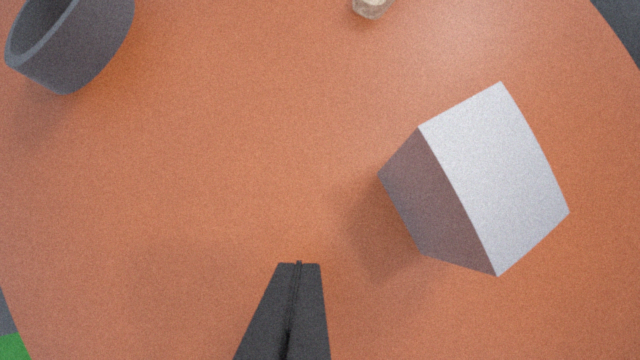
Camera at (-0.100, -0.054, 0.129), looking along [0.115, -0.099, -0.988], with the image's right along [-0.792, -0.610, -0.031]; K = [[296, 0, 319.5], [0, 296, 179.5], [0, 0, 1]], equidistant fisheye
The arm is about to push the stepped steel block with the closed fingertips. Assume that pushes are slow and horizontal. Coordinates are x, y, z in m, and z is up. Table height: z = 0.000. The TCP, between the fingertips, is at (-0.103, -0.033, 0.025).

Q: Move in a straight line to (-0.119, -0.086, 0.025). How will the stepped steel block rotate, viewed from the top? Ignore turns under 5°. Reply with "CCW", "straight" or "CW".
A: CW
